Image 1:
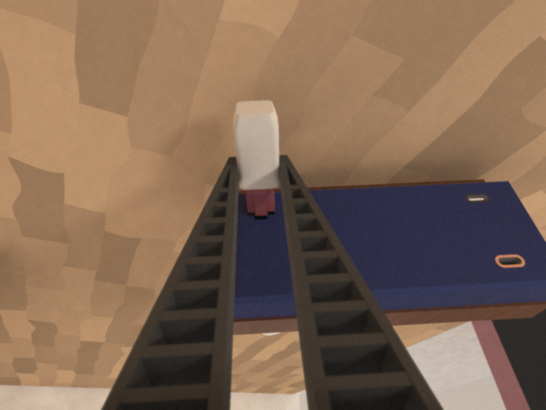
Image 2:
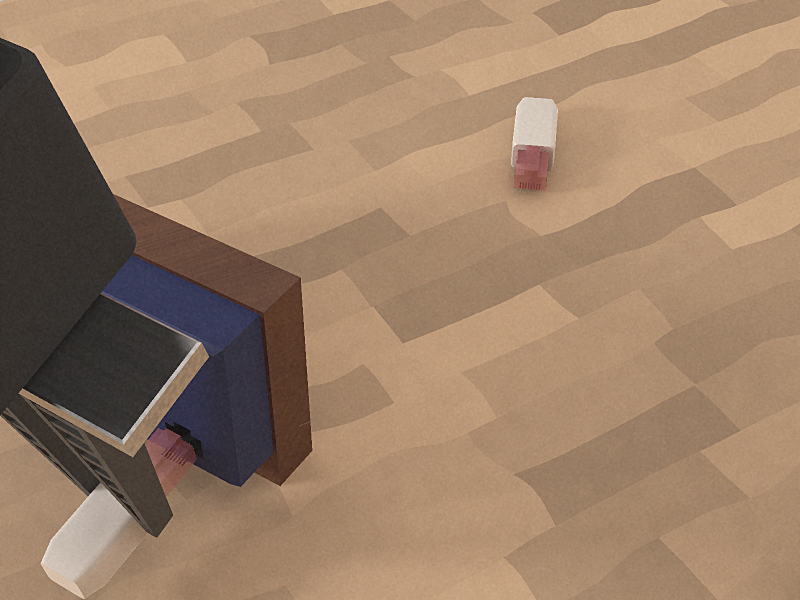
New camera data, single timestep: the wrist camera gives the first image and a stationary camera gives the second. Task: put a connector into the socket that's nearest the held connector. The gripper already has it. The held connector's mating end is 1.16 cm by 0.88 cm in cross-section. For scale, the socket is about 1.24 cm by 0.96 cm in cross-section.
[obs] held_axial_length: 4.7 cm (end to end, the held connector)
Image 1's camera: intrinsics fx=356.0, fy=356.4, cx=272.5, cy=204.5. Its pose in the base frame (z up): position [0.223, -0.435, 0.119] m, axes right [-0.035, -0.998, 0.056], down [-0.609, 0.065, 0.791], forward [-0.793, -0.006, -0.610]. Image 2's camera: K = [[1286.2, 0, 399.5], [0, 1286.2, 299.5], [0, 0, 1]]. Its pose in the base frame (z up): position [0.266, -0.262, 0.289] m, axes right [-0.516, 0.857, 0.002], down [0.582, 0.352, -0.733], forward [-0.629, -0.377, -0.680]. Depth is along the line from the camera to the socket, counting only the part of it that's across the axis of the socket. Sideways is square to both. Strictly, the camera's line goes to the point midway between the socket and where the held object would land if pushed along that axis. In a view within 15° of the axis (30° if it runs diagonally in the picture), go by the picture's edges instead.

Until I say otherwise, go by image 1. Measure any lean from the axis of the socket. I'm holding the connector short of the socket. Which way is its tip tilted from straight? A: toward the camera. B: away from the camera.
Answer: A

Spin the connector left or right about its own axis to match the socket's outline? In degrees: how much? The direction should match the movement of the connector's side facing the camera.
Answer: 0°

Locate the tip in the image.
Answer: (261, 206)

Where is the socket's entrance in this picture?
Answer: (260, 208)

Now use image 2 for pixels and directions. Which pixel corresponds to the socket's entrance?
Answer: (184, 440)

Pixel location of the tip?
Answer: (178, 442)

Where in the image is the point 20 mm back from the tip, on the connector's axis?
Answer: (131, 499)

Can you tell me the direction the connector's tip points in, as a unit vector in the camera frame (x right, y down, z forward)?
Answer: [0.53, -0.68, 0.51]

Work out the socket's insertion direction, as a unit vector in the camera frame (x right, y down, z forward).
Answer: [0.54, -0.57, 0.62]

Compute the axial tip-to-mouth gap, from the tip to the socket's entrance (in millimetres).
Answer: 1.8

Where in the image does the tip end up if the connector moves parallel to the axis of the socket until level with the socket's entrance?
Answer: (182, 438)

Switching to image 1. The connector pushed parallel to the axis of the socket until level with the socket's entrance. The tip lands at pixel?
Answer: (261, 209)
